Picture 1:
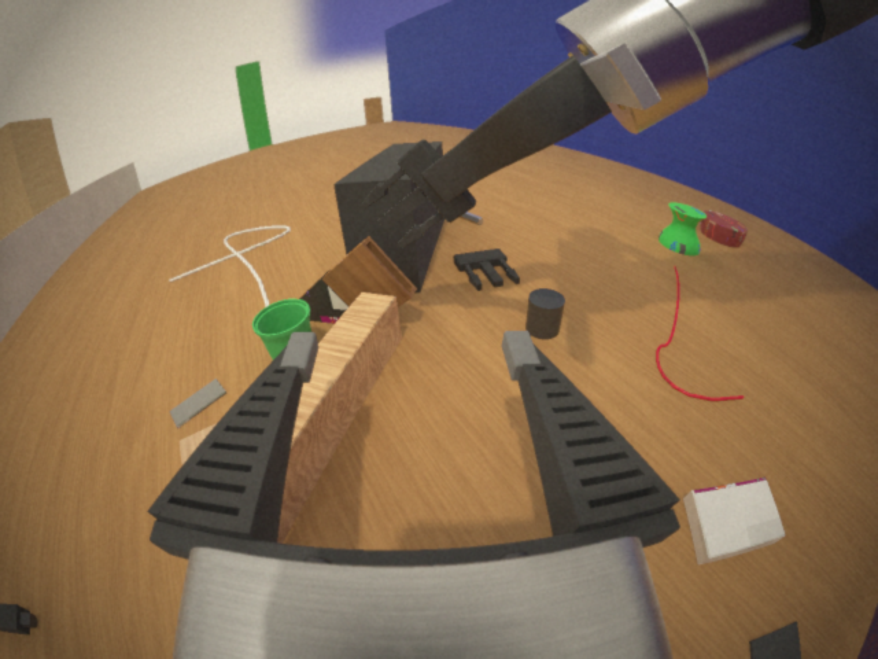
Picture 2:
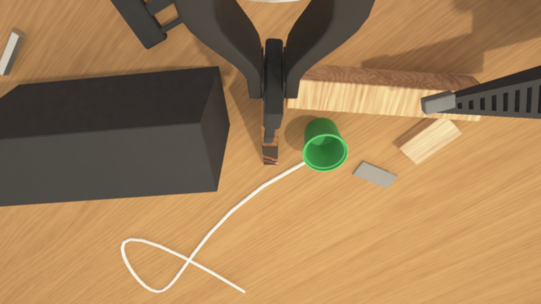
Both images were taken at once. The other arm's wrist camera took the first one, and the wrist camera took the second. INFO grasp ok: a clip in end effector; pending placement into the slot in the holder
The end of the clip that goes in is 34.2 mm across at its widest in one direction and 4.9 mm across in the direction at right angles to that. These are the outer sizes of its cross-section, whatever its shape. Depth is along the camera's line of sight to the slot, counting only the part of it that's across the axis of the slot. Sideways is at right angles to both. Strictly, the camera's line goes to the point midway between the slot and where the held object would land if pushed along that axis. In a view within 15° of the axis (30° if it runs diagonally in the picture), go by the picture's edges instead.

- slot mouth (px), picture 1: [390, 267]
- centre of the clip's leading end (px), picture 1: [383, 224]
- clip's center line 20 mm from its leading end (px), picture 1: [410, 202]
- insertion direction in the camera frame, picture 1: [-0.74, 0.40, 0.54]
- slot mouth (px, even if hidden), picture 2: [269, 95]
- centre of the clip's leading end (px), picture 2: [268, 116]
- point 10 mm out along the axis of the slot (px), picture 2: [269, 87]
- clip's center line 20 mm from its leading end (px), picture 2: [270, 101]
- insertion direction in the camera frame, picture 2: [0.01, 0.29, 0.96]
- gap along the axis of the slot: 14 mm
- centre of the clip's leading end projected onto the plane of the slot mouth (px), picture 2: [268, 126]
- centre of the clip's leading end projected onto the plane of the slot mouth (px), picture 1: [365, 239]
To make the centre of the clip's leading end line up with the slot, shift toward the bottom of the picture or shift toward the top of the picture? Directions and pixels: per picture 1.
down
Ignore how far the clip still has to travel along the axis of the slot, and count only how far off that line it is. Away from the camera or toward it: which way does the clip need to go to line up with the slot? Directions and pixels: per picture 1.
away
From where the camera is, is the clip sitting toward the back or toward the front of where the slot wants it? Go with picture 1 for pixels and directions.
front
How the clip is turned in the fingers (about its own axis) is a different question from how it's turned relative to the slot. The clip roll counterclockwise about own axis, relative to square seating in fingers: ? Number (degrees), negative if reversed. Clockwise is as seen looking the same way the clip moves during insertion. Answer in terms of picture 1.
0
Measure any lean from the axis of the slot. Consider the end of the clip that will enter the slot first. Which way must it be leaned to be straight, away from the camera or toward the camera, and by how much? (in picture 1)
Toward the camera, 4°
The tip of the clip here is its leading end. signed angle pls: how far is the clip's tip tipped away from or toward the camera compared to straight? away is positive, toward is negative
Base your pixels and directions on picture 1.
+4°
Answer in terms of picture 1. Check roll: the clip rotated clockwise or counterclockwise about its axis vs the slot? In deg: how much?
0°
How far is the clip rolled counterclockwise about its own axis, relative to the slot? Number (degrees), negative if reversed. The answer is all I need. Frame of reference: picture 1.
0
